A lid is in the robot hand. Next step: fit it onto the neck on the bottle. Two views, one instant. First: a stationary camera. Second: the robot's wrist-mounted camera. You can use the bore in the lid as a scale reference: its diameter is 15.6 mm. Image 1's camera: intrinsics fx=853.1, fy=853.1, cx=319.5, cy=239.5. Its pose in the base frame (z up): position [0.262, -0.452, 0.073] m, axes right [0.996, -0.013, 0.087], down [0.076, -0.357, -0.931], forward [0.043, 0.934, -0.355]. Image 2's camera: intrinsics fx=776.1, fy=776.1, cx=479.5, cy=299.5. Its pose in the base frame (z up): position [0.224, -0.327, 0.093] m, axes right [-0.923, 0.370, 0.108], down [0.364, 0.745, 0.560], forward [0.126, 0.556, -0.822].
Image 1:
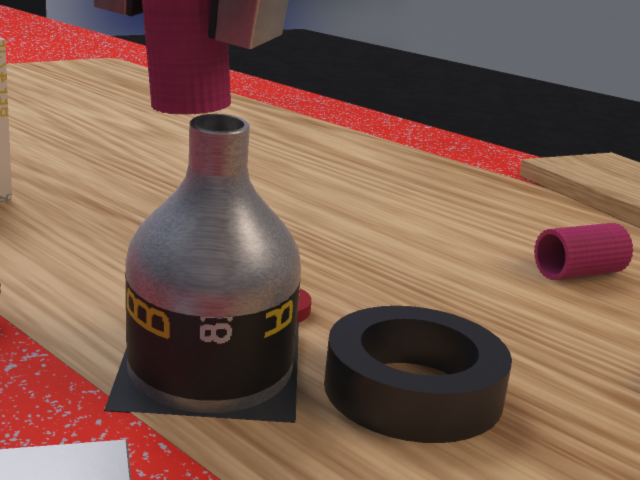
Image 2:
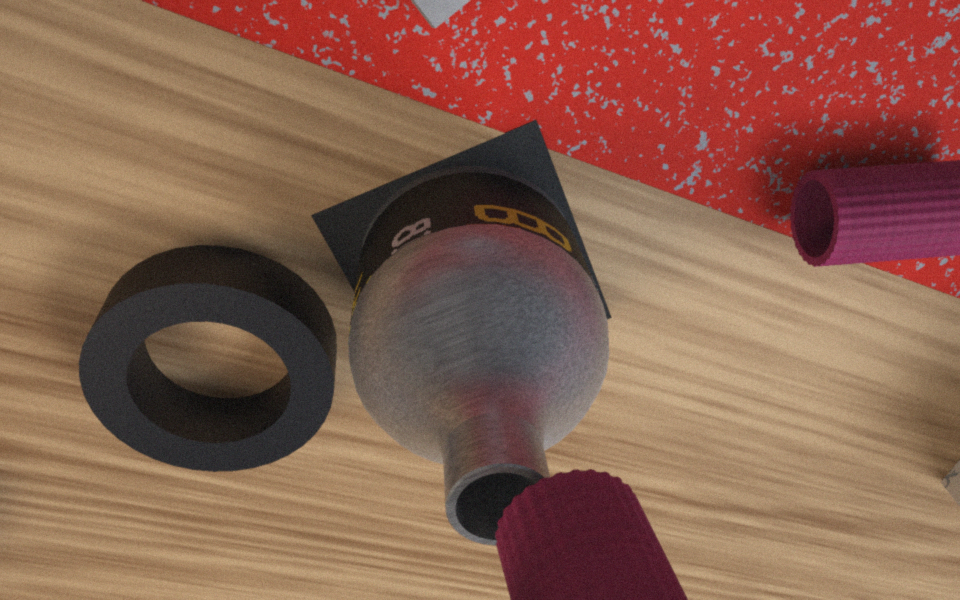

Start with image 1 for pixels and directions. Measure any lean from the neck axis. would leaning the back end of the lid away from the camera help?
no
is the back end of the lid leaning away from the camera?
yes
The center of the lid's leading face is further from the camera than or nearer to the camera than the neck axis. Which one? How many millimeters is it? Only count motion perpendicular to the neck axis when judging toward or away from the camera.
Further, 5.3 mm
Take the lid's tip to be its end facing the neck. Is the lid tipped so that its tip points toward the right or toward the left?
Its tip points toward the right.
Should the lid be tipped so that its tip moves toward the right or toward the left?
Its tip should move toward the left.
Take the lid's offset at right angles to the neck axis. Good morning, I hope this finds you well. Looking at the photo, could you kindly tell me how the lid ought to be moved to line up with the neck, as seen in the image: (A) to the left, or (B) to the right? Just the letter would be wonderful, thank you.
B
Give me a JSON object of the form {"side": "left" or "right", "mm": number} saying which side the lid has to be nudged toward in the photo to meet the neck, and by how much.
{"side": "right", "mm": 6.9}
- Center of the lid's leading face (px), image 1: (191, 104)
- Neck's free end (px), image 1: (219, 123)
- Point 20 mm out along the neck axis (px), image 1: (222, 40)
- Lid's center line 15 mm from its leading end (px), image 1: (187, 42)
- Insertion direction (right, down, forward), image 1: [-0.09, 0.89, 0.44]
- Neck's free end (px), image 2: (500, 507)
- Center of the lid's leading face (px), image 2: (567, 525)
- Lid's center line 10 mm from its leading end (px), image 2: (591, 587)
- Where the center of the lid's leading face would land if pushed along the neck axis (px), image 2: (564, 511)
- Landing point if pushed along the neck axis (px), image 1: (191, 114)
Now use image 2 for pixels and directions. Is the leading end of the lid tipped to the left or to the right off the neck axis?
Left
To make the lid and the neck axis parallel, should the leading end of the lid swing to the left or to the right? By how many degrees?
Right, 6°
